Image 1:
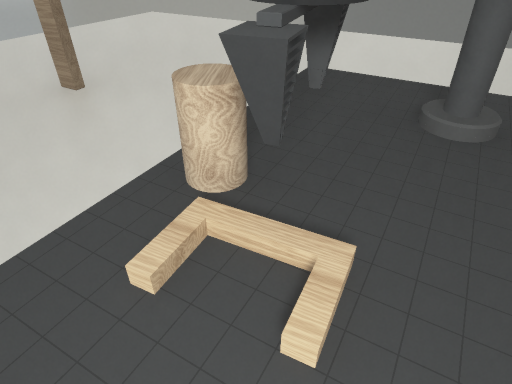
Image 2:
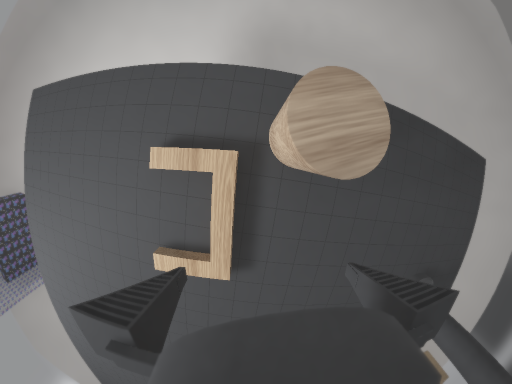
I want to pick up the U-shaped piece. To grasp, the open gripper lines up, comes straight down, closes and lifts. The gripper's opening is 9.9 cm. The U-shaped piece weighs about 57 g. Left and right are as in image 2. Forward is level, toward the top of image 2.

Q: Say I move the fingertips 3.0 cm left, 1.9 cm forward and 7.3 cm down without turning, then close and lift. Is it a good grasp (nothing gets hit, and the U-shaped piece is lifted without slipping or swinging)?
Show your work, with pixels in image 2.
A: Open fingertips: [177, 211] and [283, 212]
Their height above the table: 2.3 cm
Way in: clear.
Between the pads: nothing. They close 0.5 cm short of it.
Answer: No.

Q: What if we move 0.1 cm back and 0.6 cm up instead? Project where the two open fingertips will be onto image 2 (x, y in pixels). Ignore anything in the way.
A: [184, 279] and [349, 274]

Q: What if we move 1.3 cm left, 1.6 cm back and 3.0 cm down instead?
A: [184, 268] and [311, 268]

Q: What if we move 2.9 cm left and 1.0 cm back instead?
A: [148, 281] and [301, 286]

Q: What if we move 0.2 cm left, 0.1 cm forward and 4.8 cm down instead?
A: [200, 241] and [319, 239]
